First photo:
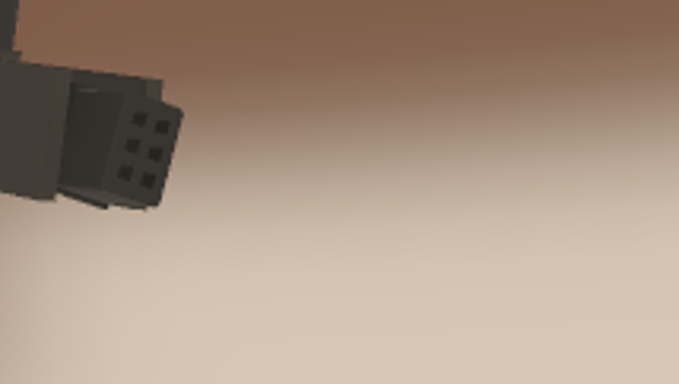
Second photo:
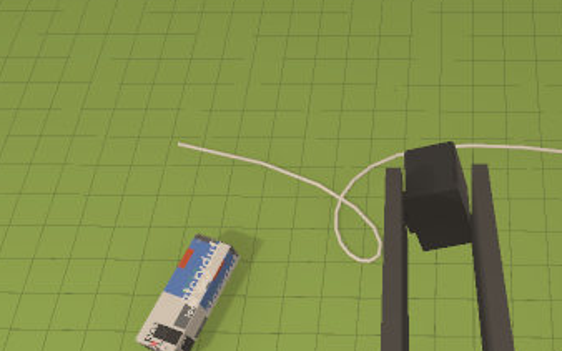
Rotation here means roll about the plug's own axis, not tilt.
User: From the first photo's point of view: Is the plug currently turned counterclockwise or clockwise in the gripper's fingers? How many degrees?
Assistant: Clockwise, 12.1 degrees
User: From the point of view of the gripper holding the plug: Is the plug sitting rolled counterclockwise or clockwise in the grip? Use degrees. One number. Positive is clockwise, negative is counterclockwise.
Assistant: -12.1
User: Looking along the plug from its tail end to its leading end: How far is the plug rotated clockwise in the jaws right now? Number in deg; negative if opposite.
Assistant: -12.1
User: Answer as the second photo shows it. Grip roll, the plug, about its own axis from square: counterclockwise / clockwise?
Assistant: Counterclockwise
